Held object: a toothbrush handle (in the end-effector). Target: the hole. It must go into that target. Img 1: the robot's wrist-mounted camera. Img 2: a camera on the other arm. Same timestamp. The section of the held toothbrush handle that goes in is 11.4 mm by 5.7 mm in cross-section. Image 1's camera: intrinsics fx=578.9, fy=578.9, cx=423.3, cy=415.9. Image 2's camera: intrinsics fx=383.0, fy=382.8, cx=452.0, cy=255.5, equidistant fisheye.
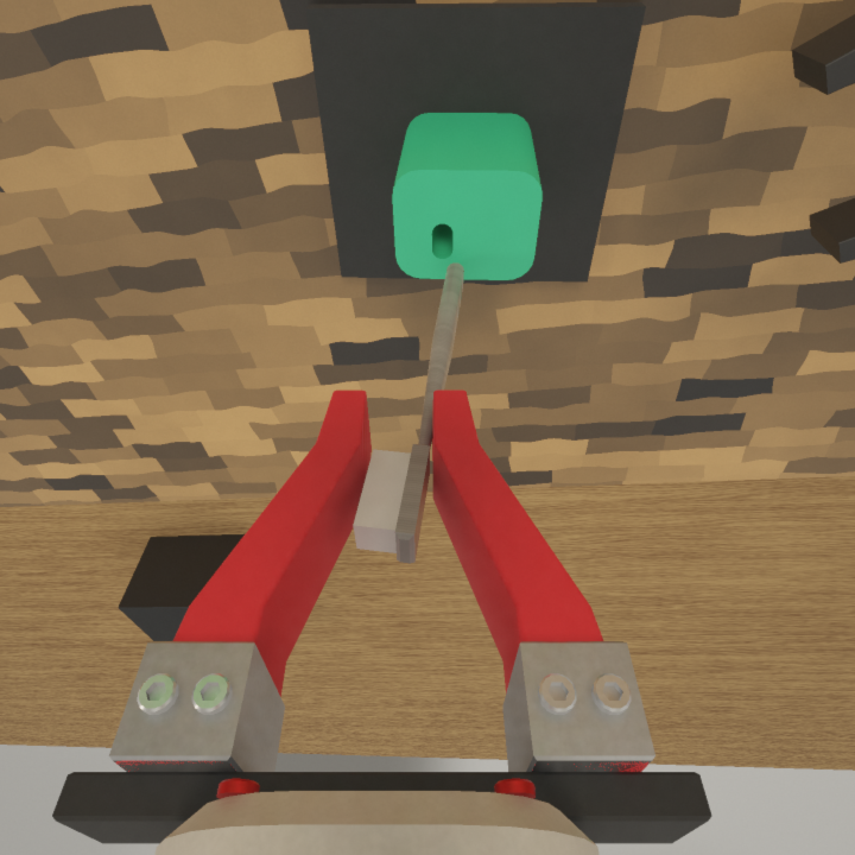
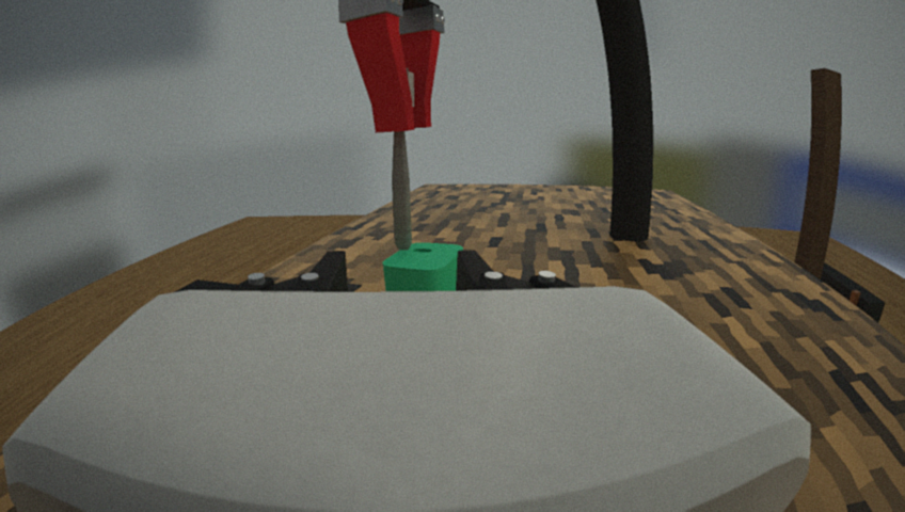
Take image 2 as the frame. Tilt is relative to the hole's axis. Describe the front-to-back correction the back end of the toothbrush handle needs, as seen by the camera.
Leaning toward the camera

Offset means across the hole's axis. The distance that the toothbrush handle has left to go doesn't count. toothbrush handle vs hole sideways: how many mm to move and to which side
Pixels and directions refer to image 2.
11.3 mm, right

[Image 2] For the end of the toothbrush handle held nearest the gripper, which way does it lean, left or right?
right
